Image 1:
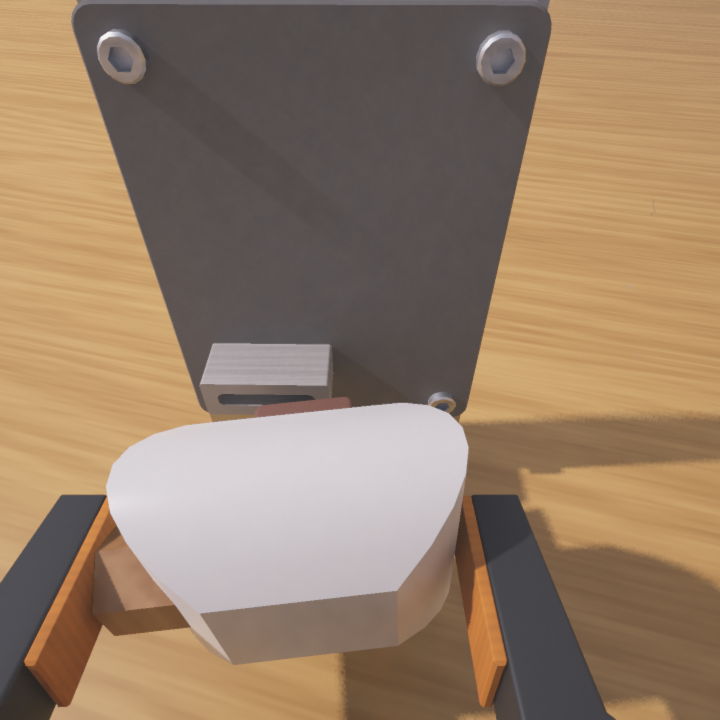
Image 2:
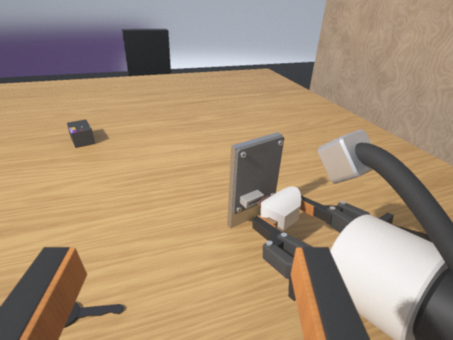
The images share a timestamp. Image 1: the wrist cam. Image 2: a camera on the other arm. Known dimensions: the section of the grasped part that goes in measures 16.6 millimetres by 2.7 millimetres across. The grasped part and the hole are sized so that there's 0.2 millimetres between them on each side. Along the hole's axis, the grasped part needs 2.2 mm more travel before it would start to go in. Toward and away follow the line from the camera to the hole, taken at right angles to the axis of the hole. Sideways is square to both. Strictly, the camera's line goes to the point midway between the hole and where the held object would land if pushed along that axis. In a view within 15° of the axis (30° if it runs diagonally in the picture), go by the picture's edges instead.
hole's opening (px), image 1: (266, 400)
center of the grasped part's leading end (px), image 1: (304, 406)
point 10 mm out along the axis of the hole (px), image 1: (257, 447)
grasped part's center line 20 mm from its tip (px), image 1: (306, 510)
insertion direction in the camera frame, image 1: [0.02, -0.70, 0.71]
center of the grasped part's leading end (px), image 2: (262, 199)
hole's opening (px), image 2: (255, 201)
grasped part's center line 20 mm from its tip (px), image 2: (278, 209)
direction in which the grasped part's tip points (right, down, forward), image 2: [-0.65, -0.39, 0.65]
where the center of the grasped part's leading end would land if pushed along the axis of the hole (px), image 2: (261, 198)
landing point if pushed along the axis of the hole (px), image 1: (305, 396)
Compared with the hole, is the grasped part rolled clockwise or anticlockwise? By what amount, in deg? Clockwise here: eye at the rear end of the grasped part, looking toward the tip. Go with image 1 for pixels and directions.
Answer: anticlockwise, 3 degrees
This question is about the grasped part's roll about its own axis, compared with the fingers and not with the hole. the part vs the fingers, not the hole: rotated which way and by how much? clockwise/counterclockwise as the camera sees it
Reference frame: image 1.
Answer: counterclockwise, 3°
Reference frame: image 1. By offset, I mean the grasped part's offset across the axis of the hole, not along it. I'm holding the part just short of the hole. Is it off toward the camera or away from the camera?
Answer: It's off toward the camera.
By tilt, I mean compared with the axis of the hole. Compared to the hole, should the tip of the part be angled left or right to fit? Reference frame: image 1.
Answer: Right.
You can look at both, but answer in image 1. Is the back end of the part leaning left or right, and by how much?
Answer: Right, 6°
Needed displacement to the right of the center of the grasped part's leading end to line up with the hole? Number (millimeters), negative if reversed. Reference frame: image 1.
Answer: -6.6
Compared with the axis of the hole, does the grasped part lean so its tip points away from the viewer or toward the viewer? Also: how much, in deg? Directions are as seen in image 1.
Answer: away, 3 degrees
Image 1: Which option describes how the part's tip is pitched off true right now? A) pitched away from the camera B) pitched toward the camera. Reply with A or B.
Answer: A
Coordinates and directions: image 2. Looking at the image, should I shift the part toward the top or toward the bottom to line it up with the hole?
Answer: Shift it toward the bottom of the image.
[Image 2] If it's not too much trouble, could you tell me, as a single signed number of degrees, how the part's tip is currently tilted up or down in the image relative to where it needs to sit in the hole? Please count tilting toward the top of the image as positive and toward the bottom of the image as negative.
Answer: -6°
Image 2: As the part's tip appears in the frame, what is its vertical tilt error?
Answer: Tip tilted down
